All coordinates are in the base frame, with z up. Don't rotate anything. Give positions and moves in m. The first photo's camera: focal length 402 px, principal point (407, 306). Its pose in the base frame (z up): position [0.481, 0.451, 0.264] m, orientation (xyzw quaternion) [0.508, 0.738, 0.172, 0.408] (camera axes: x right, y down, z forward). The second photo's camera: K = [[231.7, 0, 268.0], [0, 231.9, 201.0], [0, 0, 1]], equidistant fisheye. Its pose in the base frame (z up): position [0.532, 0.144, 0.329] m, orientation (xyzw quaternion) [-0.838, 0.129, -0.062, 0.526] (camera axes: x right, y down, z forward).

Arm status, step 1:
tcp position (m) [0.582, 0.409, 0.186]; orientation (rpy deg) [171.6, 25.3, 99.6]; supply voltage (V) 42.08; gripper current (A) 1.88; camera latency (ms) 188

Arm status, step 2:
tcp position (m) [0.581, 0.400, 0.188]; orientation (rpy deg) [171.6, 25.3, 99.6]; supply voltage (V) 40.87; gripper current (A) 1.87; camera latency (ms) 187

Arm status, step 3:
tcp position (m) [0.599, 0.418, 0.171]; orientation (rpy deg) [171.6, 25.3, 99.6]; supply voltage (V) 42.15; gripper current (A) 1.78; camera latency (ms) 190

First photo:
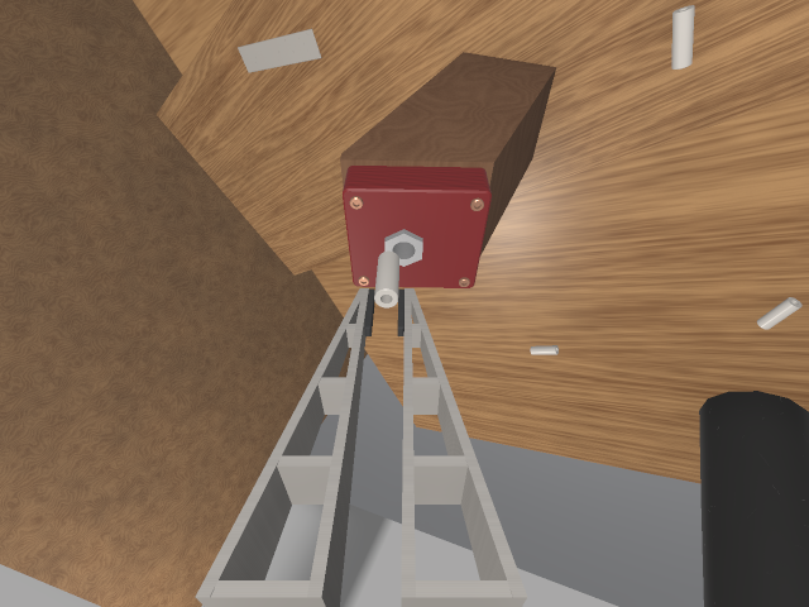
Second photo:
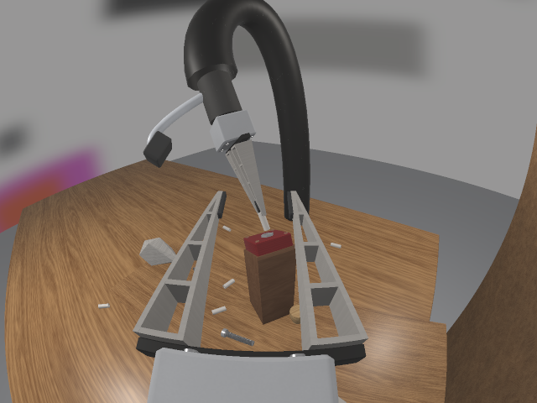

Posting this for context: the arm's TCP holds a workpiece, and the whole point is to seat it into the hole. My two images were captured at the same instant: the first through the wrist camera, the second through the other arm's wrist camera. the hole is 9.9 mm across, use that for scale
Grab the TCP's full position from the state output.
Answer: [0.599, 0.418, 0.171]
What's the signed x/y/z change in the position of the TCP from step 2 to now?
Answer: [0.018, 0.018, -0.017]
